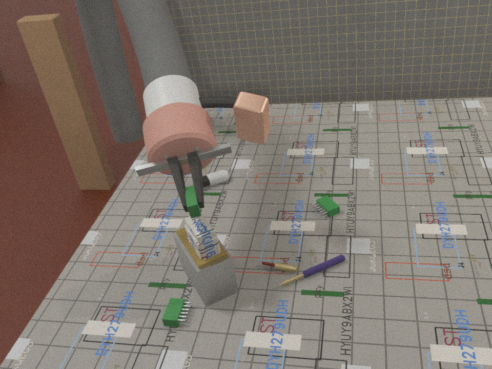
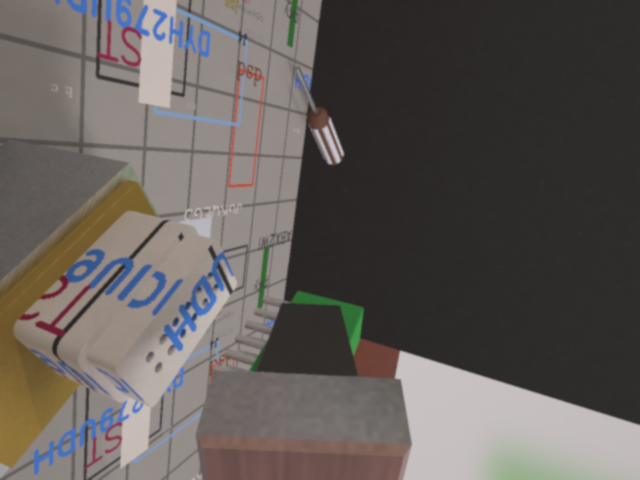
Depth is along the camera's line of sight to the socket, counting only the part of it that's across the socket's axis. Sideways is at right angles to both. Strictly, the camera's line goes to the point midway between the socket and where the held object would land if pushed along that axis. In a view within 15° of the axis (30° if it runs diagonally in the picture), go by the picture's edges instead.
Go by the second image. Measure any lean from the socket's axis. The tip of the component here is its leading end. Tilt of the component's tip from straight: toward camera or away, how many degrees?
Toward, 8°
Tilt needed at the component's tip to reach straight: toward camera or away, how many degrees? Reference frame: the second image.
Away, 8°
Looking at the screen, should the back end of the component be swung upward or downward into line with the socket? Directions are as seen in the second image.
downward
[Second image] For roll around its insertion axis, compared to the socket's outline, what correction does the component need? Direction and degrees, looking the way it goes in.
Counterclockwise 17°
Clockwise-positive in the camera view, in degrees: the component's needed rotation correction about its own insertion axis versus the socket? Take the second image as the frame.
-17°
